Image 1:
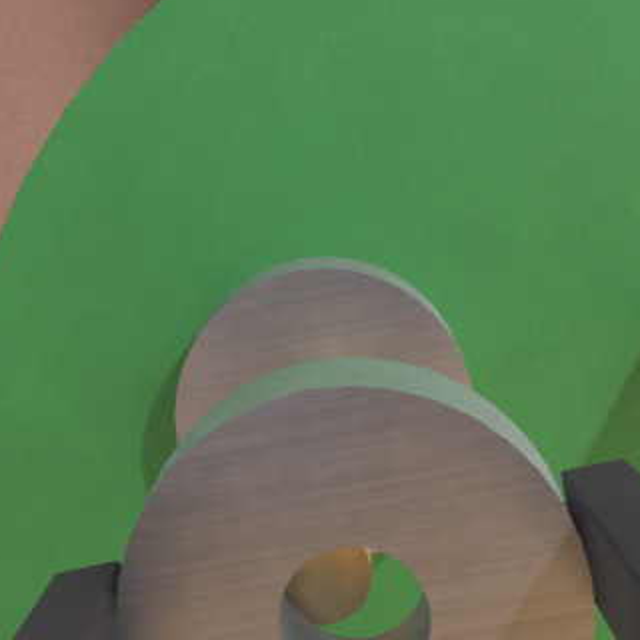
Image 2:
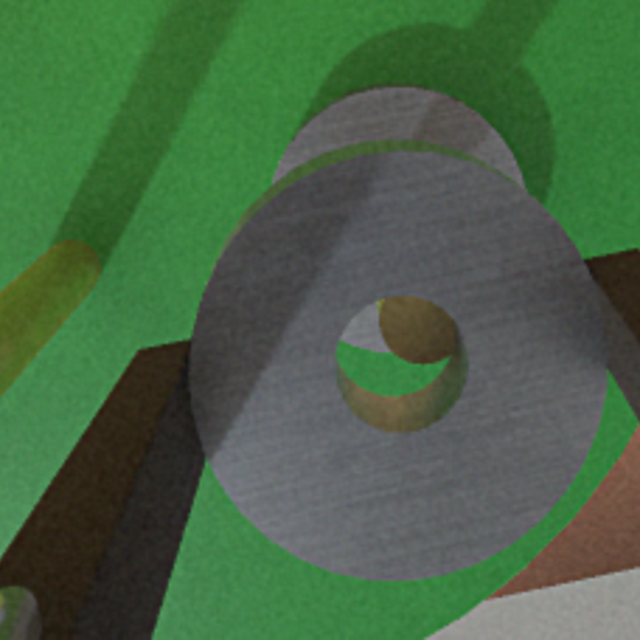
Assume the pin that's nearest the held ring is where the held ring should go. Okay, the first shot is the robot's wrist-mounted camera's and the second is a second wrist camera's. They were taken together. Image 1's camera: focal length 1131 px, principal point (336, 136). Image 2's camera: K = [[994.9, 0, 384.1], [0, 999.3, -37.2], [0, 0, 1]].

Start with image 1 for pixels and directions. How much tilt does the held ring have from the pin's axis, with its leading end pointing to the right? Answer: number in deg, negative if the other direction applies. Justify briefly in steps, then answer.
Leading end at (355, 571)
10 mm back along its center line: (354, 624)
If it were straight, that would be at (358, 623)
The difference has a component of 3.9 px to the left
At about 11.47 px/mm, that's 3.9 / 11.47 = 0.3 mm
Its rear end leans asin(0.3 / 10) = 2° that way, so its leading end points to the right
Final answer: 2

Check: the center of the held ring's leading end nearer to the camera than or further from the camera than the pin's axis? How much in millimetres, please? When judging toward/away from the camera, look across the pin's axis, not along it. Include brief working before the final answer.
Image 1: leading end at (355, 571), pin at (321, 576)
Image 2: leading end at (394, 333), pin at (423, 319)
Let g be the gap along the axis, d the offset away from image 1's camera, and s the offset to the right in image 1
s ≈ 3.3 mm
In image 1 it looks -0.5 mm out along the axis: 0.43 g + 0.9 d - 0.03 s = -0.5
In image 2 it looks 0.6 mm out along the axis: 0.31 g - 0.92 d - 0.22 s = 0.6
Solving: g = 1.2 mm, d = -1.0 mm
Final answer: 1.0 mm nearer

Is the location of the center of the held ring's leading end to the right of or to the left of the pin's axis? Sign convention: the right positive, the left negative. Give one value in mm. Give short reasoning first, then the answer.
Leading end at (355, 571), pin at (321, 576)
Gap along the axis ≈ 1.2 mm
Pushed straight on, it lands at (355, 565)
Its miss has a component of 34.4 px to the right
Scale that way ≈ 10.3 px/mm
Offset = 34.4 / 10.3 = 3.3 mm
Final answer: 3.3
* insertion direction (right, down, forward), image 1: [0.00, -0.07, 1.00]
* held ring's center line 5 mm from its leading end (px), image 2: (398, 349)
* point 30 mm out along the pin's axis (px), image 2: (454, 440)
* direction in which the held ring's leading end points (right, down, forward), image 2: [-0.08, 0.04, 1.00]
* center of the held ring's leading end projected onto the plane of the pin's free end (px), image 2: (393, 329)
